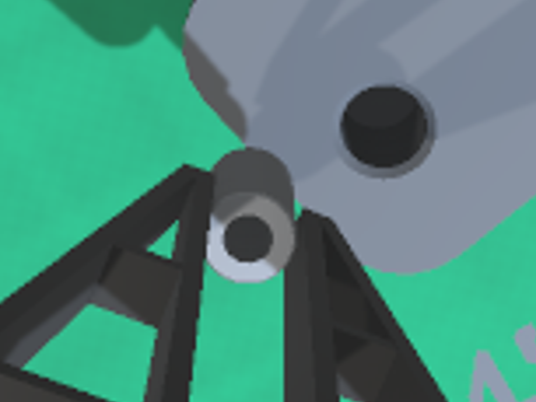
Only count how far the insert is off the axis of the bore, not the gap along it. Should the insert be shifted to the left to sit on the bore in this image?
No
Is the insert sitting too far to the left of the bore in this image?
Yes
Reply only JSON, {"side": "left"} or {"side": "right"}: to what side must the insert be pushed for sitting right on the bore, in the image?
{"side": "right"}
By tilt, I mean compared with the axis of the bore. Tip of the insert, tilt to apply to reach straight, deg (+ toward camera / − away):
3°
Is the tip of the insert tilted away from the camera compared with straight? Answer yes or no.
yes
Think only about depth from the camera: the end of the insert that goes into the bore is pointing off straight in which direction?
Away from the camera
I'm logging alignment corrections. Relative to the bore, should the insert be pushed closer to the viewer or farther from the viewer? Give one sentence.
It should be pushed closer to the viewer.
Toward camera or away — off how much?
3.8 mm away from the camera.
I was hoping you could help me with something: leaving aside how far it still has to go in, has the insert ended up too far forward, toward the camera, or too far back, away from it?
back
